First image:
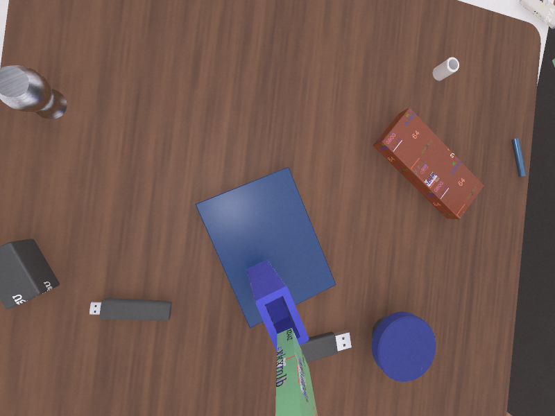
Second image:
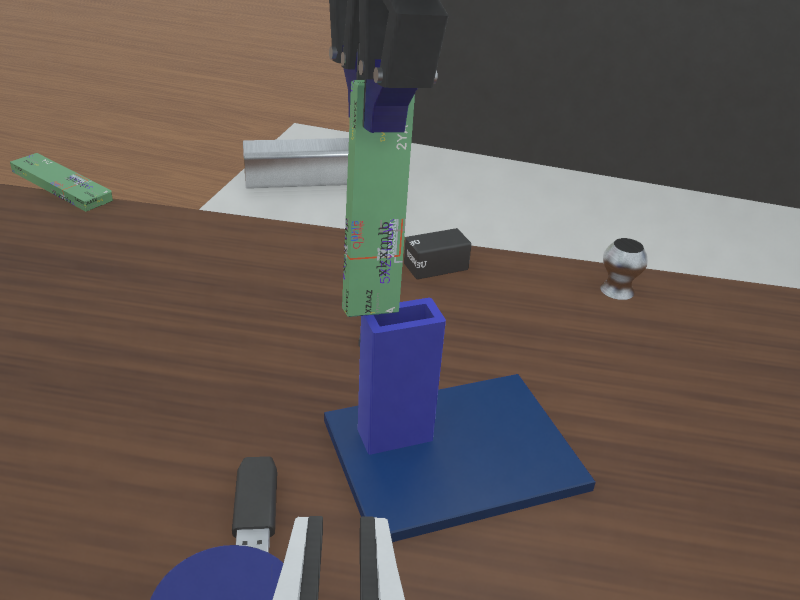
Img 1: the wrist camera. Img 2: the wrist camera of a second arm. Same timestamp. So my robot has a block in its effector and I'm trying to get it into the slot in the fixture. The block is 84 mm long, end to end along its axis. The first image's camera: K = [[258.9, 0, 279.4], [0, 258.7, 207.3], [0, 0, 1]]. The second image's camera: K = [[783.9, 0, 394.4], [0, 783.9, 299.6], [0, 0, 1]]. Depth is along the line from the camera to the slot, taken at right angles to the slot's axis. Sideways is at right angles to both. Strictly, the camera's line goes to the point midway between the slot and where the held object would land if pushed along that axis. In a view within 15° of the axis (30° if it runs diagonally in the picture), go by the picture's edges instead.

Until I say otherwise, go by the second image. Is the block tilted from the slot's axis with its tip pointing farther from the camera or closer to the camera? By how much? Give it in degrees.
11.0° closer

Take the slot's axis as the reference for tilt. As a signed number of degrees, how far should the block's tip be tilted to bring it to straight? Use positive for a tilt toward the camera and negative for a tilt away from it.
-11.0°

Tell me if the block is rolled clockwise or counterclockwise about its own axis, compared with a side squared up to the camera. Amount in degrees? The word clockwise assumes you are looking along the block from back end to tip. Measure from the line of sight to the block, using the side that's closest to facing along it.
19.6° counterclockwise

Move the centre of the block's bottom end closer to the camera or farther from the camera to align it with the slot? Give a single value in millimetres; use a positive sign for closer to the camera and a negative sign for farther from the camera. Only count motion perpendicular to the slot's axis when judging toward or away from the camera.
-3.6

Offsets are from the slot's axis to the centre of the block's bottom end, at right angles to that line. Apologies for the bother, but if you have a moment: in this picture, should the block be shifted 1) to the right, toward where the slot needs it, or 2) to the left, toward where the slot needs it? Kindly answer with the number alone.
1

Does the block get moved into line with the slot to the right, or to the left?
right

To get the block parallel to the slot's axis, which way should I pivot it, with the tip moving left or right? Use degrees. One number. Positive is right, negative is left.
0.6

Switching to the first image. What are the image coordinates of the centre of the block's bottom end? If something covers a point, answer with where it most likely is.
[293, 350]

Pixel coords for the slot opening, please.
[282, 321]

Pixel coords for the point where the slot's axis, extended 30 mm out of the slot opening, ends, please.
[299, 357]

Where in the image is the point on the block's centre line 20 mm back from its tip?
[295, 378]

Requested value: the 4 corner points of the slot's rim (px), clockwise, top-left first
[264, 304], [282, 295], [300, 337], [282, 346]

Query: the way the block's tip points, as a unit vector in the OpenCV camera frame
[0.00, 0.00, 1.00]

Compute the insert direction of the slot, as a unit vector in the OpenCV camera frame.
[-0.19, 0.00, 0.98]

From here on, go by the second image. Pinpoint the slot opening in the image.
[403, 314]

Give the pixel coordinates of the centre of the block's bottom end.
[370, 311]

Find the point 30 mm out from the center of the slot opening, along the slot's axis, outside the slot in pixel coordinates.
[407, 247]

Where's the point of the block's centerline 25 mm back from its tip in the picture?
[373, 249]

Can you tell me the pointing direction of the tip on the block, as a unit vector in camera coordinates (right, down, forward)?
[-0.06, 0.91, 0.40]

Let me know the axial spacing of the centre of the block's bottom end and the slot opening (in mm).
3.4

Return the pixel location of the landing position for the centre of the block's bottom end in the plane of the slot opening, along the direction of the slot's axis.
[370, 318]

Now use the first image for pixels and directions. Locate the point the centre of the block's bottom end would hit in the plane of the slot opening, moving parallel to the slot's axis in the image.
[291, 346]

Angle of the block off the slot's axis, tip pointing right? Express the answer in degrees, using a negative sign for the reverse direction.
10.0

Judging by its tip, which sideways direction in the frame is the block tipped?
Right
